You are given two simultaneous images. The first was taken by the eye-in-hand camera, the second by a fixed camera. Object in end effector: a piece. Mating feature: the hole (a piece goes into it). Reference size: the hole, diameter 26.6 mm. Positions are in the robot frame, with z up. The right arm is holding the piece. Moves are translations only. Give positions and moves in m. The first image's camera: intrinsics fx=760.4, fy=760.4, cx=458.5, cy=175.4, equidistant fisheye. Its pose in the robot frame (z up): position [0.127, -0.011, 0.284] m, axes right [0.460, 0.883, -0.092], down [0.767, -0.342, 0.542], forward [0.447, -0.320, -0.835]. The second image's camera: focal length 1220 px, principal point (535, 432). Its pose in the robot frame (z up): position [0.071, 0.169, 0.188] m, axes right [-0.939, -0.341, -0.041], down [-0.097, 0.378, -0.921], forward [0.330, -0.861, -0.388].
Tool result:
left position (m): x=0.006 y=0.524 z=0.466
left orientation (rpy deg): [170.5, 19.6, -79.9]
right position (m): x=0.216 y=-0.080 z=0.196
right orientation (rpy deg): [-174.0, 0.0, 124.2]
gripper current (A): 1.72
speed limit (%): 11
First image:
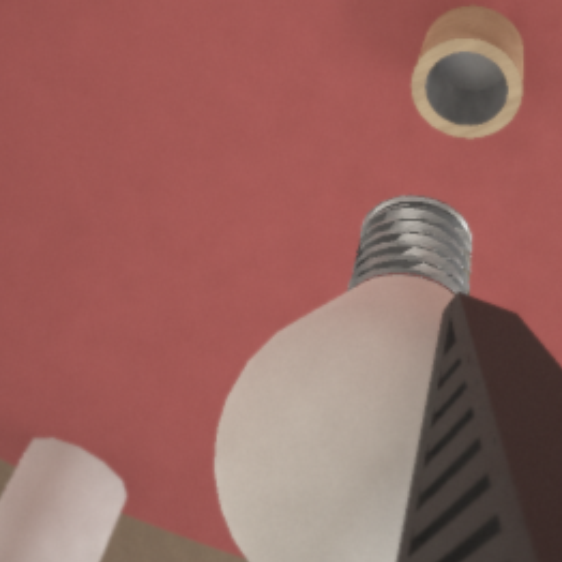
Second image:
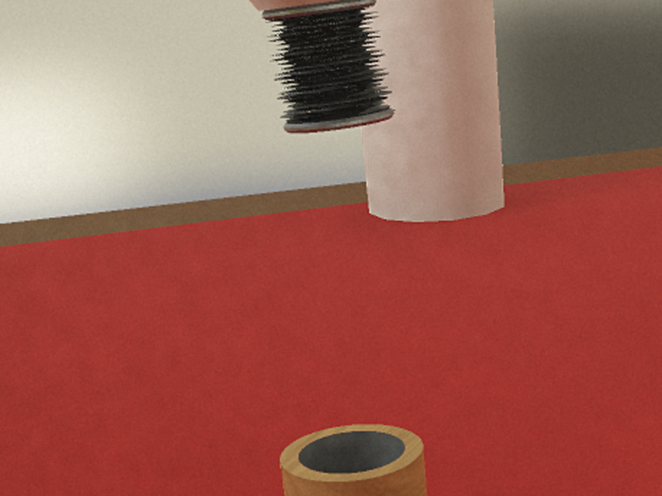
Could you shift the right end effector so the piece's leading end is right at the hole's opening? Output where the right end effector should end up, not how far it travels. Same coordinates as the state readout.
x=0.220 y=-0.077 z=0.116
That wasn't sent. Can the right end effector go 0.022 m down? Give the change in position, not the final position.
x=0.000 y=0.000 z=-0.022
